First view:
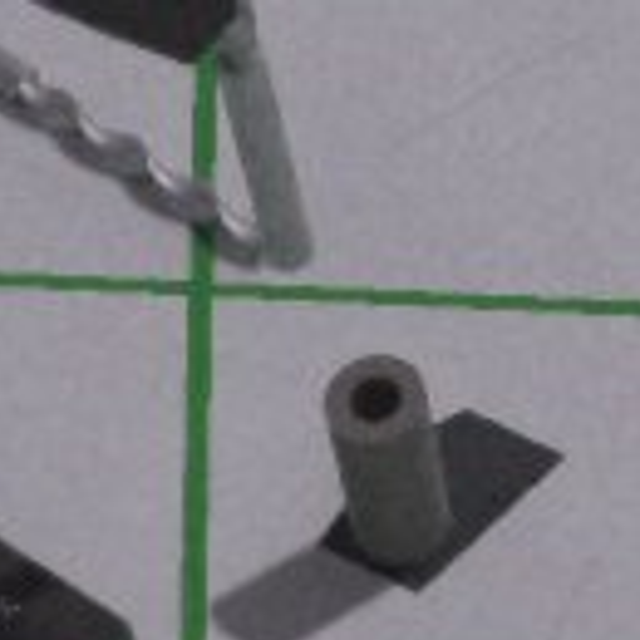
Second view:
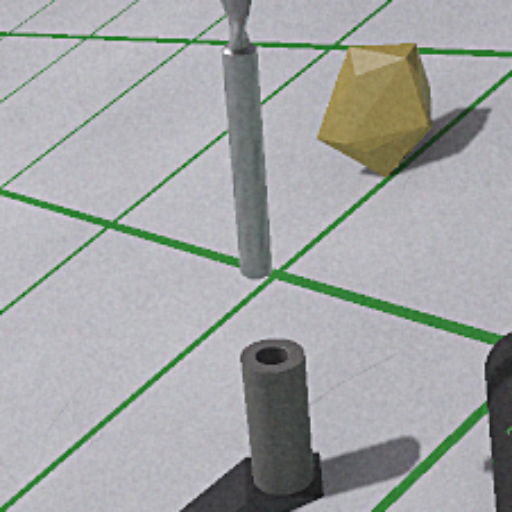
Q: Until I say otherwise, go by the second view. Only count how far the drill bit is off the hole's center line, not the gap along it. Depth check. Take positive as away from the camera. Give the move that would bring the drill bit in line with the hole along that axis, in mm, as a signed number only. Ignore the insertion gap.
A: +5.3

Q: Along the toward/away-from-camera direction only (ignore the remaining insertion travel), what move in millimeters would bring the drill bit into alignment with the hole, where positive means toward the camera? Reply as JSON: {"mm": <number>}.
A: {"mm": -5.3}

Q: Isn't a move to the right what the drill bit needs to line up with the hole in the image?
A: Yes

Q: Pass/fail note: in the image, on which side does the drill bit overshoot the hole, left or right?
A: Left

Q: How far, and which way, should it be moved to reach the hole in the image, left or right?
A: 0.9 mm right
